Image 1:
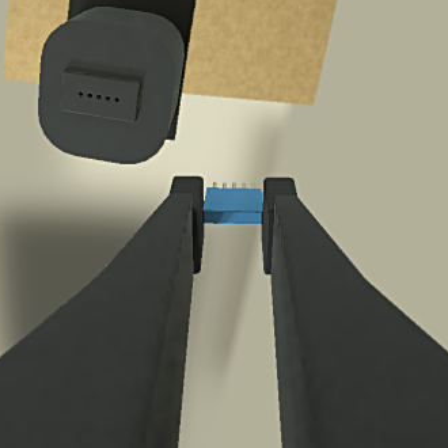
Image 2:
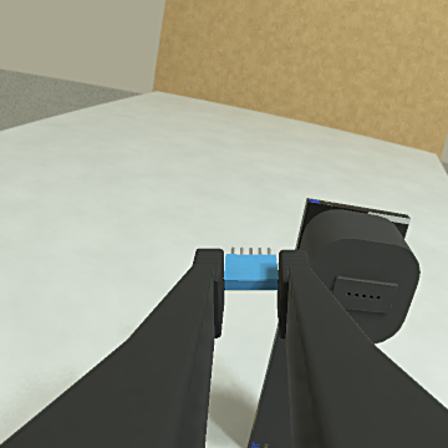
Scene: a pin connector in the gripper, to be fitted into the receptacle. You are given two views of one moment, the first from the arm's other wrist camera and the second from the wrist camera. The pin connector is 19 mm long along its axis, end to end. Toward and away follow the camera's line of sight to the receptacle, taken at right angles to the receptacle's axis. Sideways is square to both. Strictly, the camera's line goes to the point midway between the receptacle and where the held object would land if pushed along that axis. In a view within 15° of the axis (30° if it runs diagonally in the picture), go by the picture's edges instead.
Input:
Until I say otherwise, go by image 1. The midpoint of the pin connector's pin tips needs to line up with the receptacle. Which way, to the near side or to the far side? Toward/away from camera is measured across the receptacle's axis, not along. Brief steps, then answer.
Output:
Image 1: tip at (234, 184), receptacle at (98, 97)
Image 2: tip at (250, 248), receptacle at (363, 296)
Let g be the gap along the axis, d the offset away from image 1's camera, and s the offset to the right in image 1
s ≈ 41.4 mm
In image 1 it looks -4.3 mm out along the axis: 0.39 g + 0.86 d - 0.34 s = -4.3
In image 2 it looks -23.6 mm out along the axis: 0.56 g - 0.61 d - 0.57 s = -23.6
Solving: g = 8.3 mm, d = 7.6 mm
=> Near side
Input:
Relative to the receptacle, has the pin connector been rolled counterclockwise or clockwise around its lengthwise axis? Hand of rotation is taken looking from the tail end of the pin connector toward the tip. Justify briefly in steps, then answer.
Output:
Across its tip, its midline runs from (213, 183) to (255, 184)
Matched to the receptacle, that would run from (213, 180) to (255, 187)
So it's rolled about 9° counterclockwise
=> Counterclockwise
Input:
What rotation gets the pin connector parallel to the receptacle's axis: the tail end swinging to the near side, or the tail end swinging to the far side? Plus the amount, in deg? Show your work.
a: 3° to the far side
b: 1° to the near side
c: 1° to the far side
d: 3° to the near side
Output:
If it were straight, the pin connector would be seen about 27° from end-on
It's seen about 24° from end-on
Its tail end leans 27 - 24 = 3° to the near side, so its tip points to the far side
=> a
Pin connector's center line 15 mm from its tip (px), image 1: (233, 209)
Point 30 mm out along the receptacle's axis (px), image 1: (65, 139)
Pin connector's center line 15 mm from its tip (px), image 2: (251, 276)
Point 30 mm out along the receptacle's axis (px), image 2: (384, 352)
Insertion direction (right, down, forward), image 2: [-0.01, -0.34, 0.94]
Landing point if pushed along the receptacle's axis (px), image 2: (251, 236)
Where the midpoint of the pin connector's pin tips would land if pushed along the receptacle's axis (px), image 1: (234, 170)
